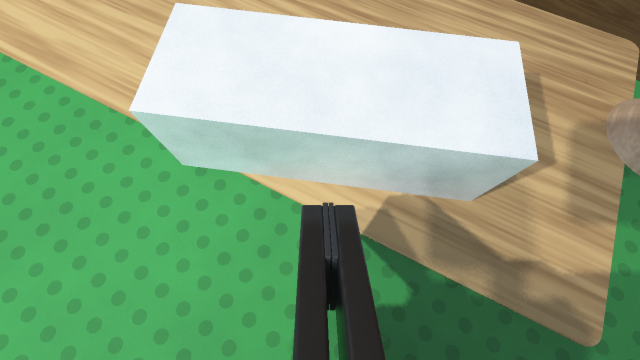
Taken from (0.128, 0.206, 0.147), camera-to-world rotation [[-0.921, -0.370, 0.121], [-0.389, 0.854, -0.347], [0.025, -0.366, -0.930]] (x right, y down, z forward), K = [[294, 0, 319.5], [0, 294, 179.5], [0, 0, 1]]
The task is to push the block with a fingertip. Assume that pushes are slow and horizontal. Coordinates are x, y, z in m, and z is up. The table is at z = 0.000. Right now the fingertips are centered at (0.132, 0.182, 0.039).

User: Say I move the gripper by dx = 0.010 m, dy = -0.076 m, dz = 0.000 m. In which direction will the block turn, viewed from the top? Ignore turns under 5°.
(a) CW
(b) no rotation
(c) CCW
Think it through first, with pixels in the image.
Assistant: The push goes from (327, 227) to (369, 71).
In the image, it goes mostly up.
The center of mass is at (334, 109). Projected to the push's height, it's at (336, 91).
The push's line passes right of the center of mass.
Pushing up, right of the center of mass, turns it counterclockwise.
Answer: c
